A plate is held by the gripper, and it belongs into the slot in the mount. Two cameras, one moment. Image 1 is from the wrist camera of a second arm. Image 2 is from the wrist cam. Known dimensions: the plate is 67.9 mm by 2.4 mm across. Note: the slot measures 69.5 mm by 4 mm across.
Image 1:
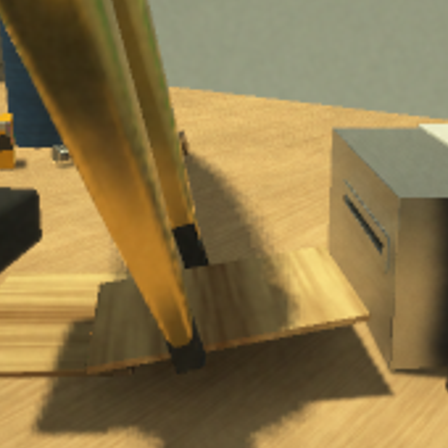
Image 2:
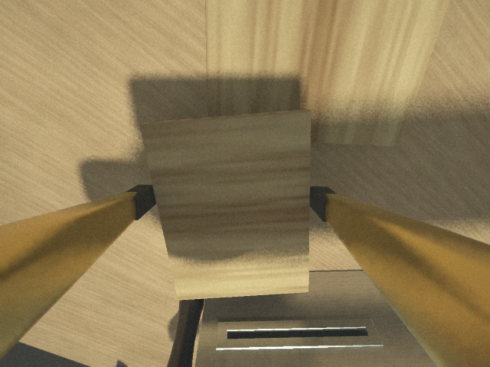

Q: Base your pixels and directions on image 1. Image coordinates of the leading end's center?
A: x=345, y=278

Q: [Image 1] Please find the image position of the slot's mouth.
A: x=361, y=220

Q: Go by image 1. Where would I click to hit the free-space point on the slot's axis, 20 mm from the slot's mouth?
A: x=312, y=221

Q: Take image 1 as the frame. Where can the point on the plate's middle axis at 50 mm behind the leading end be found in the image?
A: x=211, y=302

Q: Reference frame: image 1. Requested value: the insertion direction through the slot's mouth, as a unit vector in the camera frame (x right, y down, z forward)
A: [0.99, -0.01, 0.16]

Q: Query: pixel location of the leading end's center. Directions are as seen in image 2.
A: x=242, y=294

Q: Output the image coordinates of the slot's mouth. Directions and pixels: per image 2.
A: x=297, y=332

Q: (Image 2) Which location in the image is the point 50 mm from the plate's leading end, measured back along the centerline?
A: x=234, y=209

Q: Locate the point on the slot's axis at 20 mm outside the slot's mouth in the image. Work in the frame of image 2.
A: x=300, y=306

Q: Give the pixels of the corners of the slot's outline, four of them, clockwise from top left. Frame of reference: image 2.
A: x=227, y=330, x=365, y=327, x=368, y=335, x=226, y=338

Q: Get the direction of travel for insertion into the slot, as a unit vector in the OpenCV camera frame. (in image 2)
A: [0.02, 0.88, 0.48]

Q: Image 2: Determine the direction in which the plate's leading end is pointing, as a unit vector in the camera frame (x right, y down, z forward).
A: [0.08, 0.93, 0.36]

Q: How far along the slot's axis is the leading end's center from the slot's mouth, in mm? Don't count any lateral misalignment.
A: 12 mm

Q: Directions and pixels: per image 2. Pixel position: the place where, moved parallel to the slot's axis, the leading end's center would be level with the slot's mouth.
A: x=243, y=309

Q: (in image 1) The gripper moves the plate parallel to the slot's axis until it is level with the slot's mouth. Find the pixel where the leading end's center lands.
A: x=375, y=277

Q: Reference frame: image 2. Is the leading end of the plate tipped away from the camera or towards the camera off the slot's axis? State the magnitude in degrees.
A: Towards, 7°

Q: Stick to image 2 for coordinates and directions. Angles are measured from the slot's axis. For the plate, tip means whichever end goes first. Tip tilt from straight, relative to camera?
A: 7° toward the camera.

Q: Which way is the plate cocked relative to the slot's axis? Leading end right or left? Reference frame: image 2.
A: Right

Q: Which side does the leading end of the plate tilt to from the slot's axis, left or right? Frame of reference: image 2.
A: Right

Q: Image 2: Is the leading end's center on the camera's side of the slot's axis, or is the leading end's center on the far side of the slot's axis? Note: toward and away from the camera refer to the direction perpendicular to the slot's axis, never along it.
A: Far side

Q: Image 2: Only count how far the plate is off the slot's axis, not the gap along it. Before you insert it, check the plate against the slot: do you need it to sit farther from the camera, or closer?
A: Closer
